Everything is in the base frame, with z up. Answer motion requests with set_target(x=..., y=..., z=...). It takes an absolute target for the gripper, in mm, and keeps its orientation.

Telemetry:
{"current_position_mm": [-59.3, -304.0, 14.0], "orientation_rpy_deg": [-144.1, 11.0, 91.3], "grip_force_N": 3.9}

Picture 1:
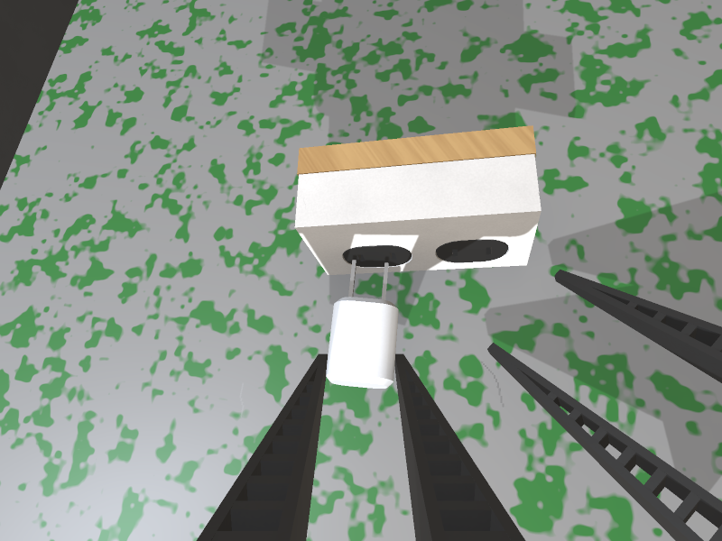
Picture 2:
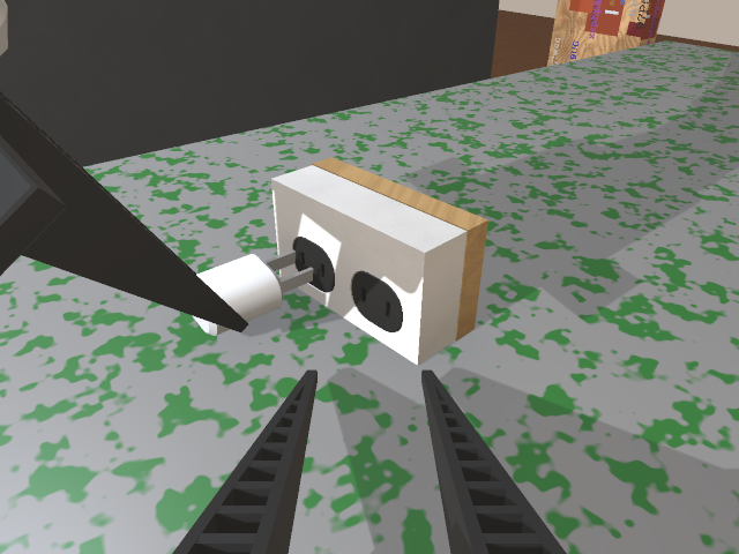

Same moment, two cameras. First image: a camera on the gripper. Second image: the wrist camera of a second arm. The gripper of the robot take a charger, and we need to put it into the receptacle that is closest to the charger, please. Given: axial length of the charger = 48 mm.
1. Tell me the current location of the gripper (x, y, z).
[-59.3, -304.0, 14.0]
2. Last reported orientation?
[-144.1, 11.0, 91.3]
